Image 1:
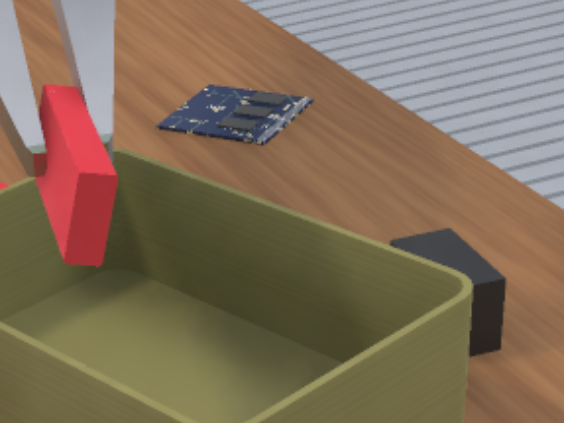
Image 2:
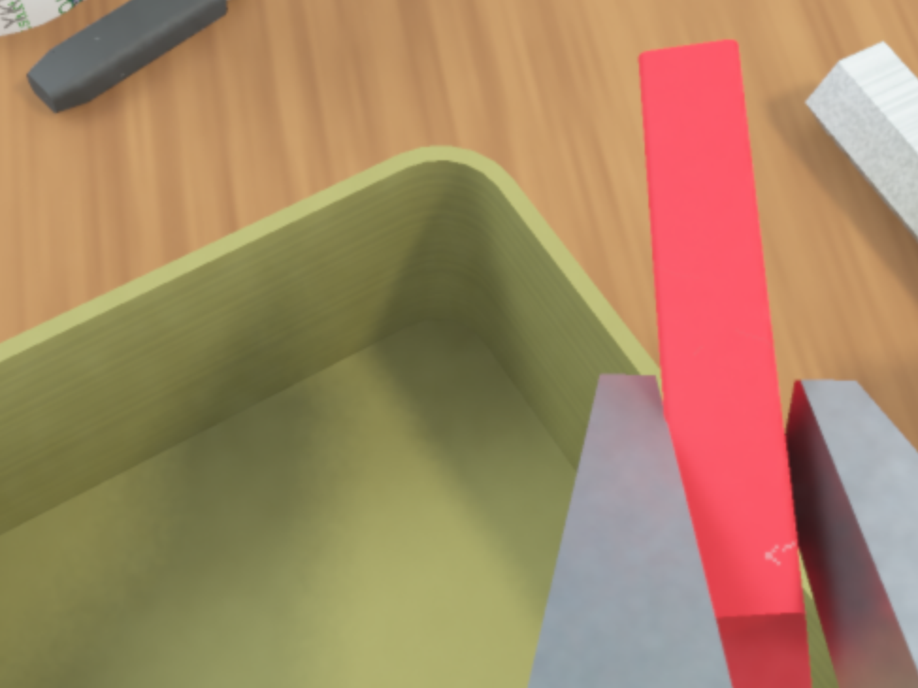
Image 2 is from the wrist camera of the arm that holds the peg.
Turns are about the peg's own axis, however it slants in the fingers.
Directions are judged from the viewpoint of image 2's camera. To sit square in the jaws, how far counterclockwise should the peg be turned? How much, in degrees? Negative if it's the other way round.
-15
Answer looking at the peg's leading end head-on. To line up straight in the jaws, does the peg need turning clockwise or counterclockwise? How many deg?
15° counterclockwise
